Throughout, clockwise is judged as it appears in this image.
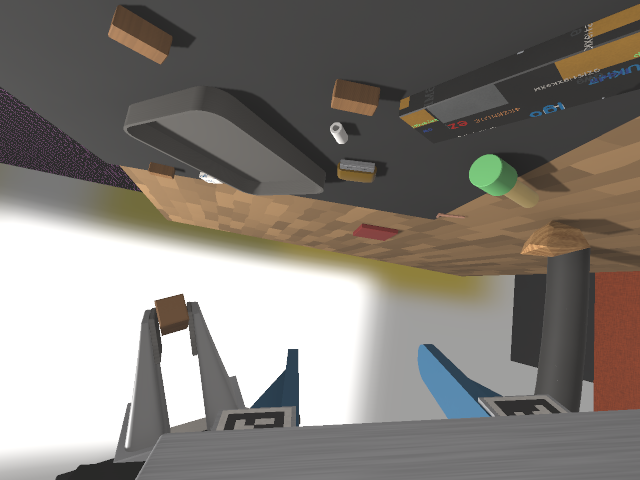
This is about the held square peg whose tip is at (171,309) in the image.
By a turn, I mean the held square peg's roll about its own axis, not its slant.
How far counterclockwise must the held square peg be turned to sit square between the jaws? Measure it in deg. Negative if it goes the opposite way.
-6
